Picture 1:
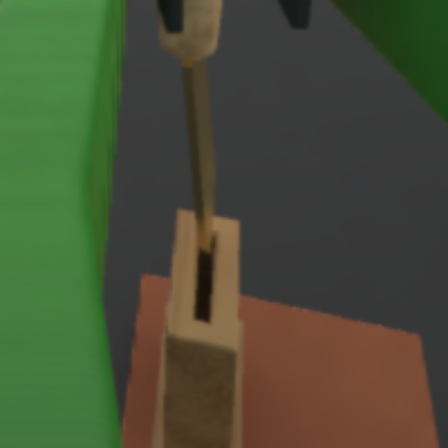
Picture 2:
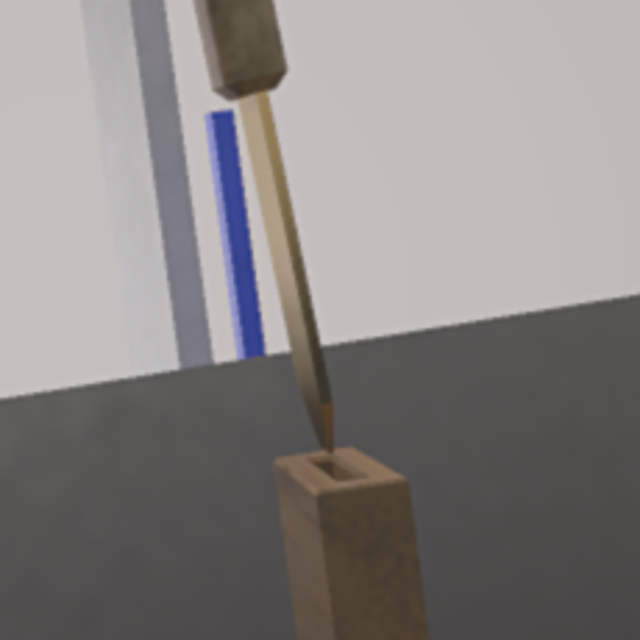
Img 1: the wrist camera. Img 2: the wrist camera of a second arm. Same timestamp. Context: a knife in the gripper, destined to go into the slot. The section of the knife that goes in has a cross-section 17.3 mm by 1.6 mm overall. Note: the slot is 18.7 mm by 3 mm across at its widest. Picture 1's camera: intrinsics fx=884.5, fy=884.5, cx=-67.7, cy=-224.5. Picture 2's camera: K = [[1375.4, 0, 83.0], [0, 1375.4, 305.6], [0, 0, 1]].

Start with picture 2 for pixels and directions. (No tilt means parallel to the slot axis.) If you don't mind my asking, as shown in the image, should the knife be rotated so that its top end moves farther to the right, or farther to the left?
Its top end should move 4.2° farther to the right.

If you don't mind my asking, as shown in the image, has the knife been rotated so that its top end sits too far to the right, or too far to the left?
Its top end sits 4.2° too far to the left.

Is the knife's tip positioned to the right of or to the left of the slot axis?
left

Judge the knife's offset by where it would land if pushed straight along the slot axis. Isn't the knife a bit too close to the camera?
No

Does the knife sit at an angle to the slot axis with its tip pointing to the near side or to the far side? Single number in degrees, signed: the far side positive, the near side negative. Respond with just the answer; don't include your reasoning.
3.5

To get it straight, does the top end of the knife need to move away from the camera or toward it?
Away

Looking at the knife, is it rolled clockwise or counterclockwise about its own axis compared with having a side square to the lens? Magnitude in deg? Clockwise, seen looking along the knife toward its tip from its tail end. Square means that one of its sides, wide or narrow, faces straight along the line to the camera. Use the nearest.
counterclockwise, 8.9°
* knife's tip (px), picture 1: (209, 238)
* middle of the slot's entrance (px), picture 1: (204, 273)
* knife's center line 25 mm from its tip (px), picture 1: (201, 141)
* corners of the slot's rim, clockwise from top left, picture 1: (199, 230), (215, 233), (210, 320), (193, 316)
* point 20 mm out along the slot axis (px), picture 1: (208, 193)
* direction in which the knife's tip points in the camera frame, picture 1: [0.18, 0.91, 0.38]
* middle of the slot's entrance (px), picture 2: (335, 467)
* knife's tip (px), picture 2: (326, 448)
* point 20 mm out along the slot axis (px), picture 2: (316, 320)
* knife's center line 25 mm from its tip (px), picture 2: (289, 274)
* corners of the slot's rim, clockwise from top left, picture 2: (309, 458), (330, 455), (364, 477), (341, 480)
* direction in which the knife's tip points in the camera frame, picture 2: [0.22, 0.97, 0.10]
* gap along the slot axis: 1.5 mm
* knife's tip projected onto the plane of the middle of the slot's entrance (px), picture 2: (327, 459)
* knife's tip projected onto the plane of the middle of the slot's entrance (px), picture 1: (209, 244)

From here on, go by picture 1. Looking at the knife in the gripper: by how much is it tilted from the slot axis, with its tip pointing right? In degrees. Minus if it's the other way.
4.9

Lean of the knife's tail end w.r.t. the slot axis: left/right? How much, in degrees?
left, 4.9°
